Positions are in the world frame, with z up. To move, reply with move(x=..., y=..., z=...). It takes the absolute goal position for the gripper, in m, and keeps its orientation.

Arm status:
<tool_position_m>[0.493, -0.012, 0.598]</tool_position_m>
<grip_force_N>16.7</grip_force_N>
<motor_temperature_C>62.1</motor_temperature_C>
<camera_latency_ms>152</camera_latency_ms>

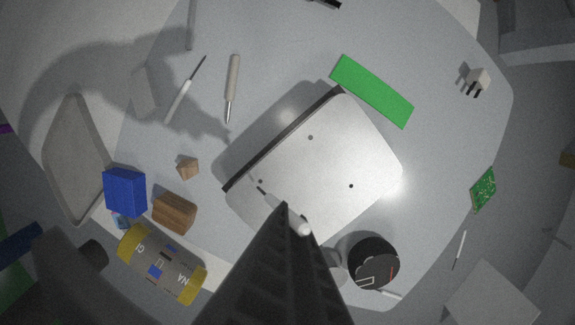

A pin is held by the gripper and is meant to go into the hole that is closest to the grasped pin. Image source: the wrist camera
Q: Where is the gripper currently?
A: [0.493, -0.012, 0.598]
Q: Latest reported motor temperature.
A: 62.1 C
